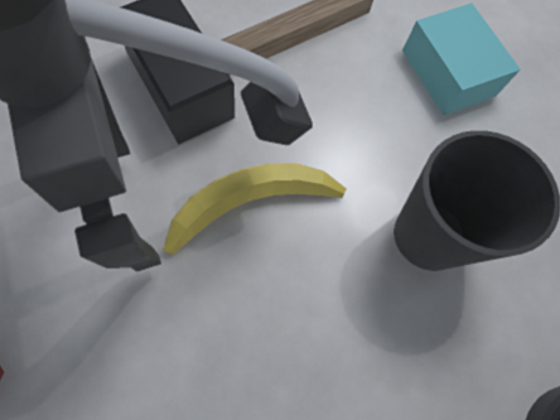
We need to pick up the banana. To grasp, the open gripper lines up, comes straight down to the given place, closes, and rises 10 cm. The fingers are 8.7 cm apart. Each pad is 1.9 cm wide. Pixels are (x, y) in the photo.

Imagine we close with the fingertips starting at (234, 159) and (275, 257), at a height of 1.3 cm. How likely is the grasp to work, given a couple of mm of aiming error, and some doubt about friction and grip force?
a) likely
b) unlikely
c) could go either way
c
